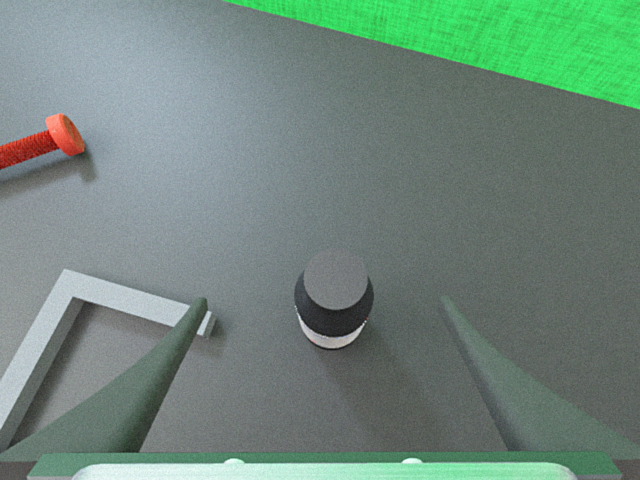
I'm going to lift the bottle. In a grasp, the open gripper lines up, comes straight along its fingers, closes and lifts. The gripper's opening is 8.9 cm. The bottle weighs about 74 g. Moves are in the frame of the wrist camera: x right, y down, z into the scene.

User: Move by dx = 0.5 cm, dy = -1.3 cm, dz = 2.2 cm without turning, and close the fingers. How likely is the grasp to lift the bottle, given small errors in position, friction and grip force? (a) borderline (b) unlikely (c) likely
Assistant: a
